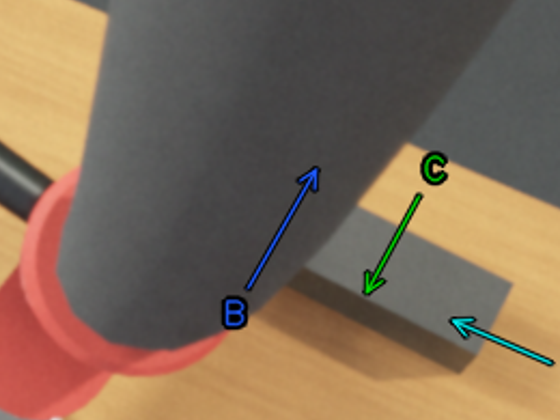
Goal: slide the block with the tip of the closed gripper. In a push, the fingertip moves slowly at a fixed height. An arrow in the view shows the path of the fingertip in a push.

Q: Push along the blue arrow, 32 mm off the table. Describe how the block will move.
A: It slides, and turns clockwise by about 45° (seen from above).
